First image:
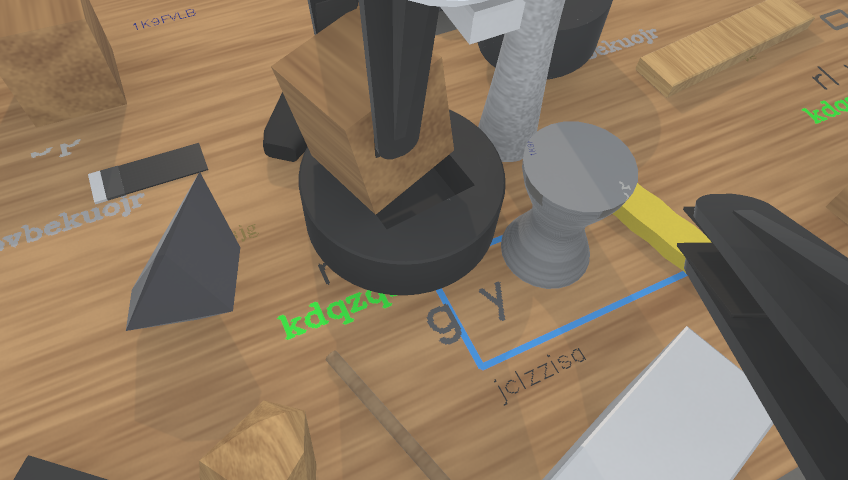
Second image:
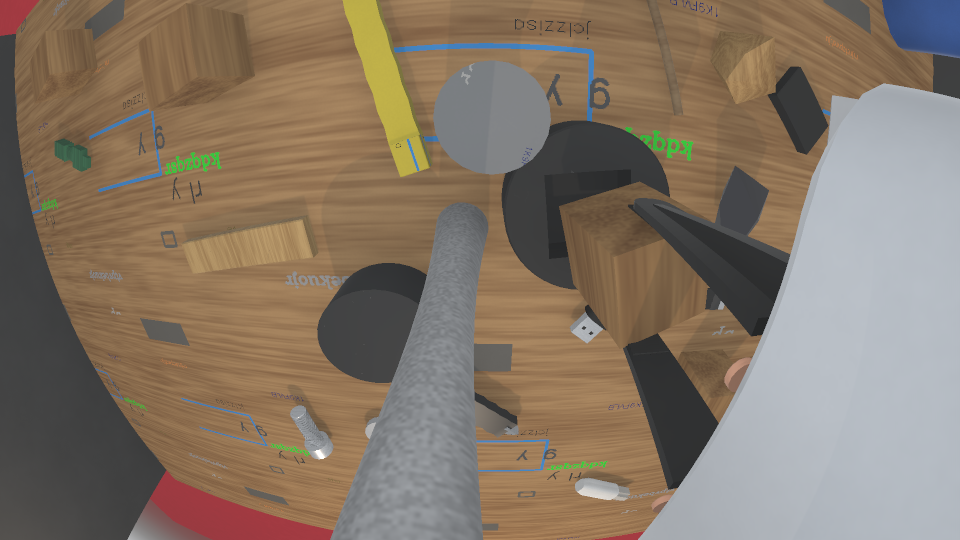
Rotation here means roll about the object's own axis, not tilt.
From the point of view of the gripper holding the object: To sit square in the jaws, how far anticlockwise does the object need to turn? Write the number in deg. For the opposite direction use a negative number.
-15

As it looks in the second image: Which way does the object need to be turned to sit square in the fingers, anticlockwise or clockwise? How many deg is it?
Clockwise, 15 degrees
